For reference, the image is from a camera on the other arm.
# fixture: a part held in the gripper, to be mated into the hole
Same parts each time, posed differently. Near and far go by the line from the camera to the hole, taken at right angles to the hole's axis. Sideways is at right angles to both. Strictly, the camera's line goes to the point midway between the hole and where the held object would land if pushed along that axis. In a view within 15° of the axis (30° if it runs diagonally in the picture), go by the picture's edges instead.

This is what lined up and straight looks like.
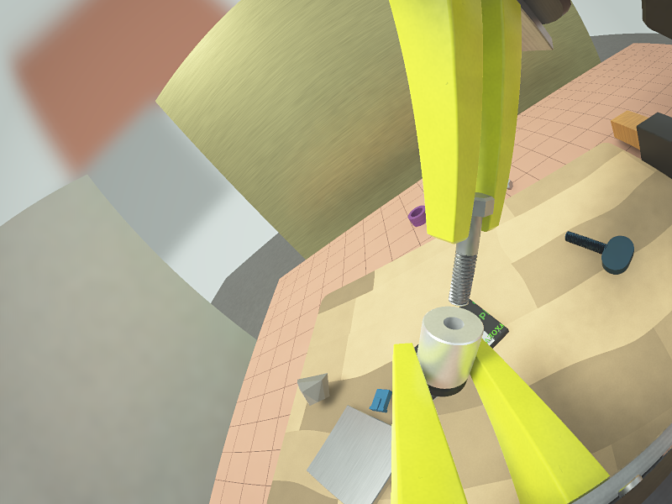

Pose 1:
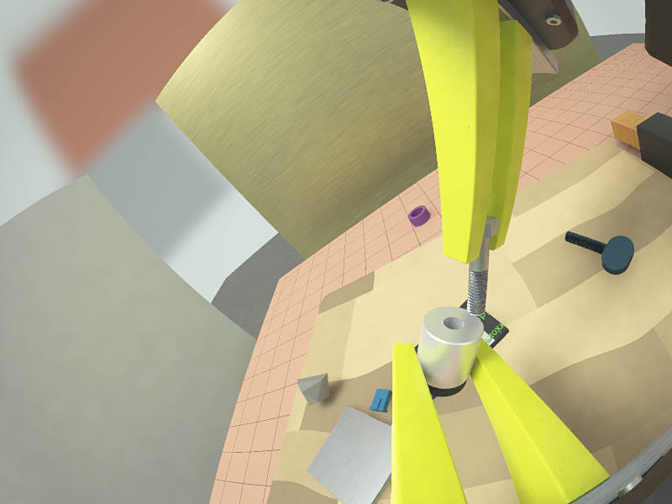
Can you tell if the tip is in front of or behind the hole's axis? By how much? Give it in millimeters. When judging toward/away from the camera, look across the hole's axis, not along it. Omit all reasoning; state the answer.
behind, 7.9 mm
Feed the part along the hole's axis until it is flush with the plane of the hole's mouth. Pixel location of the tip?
(475, 312)
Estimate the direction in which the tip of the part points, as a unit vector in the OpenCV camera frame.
[0.15, 0.94, 0.31]

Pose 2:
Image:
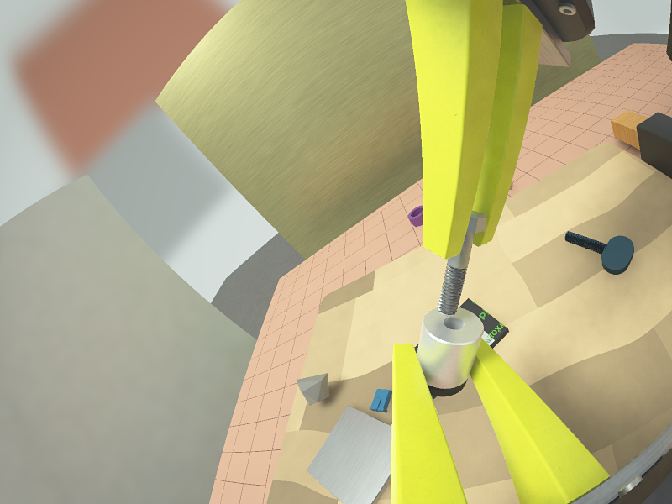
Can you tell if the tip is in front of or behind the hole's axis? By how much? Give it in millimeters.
behind, 1.4 mm
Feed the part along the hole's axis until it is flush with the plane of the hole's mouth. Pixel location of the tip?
(445, 318)
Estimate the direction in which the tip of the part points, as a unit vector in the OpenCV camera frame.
[-0.06, 0.94, 0.34]

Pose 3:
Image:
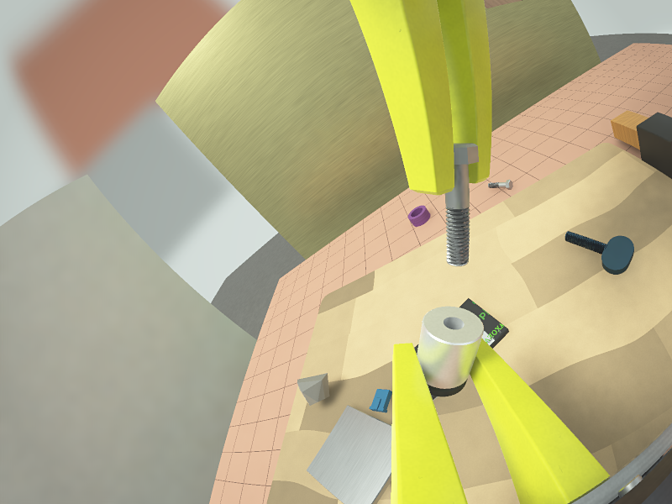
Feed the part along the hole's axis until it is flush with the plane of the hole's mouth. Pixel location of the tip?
(446, 322)
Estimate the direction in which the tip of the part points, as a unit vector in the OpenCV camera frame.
[0.16, 0.90, 0.40]

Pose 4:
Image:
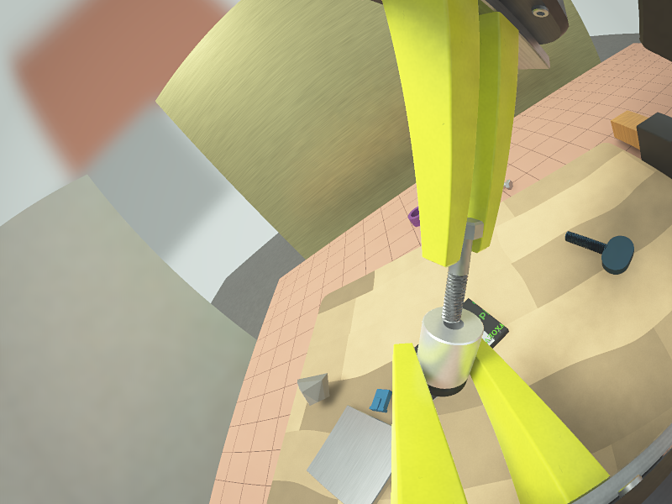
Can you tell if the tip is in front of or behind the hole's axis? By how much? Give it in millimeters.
behind, 1.4 mm
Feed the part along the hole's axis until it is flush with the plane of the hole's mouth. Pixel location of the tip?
(450, 319)
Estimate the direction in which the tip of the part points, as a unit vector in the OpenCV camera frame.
[0.01, 0.95, 0.30]

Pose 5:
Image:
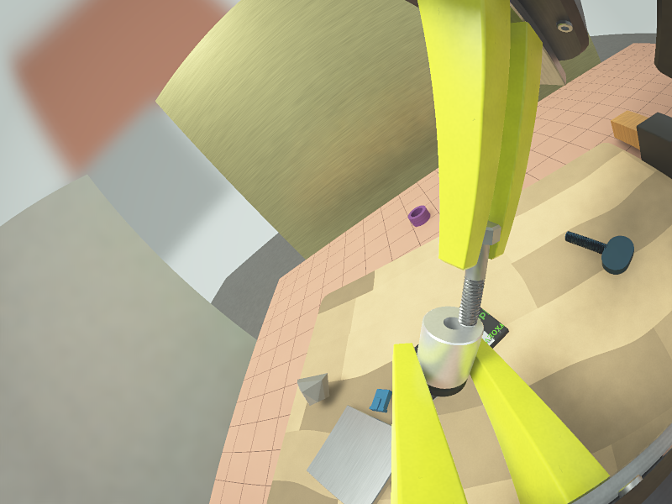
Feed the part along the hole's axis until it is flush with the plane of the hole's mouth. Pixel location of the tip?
(467, 323)
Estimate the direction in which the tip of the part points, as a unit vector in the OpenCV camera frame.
[0.05, 0.94, 0.33]
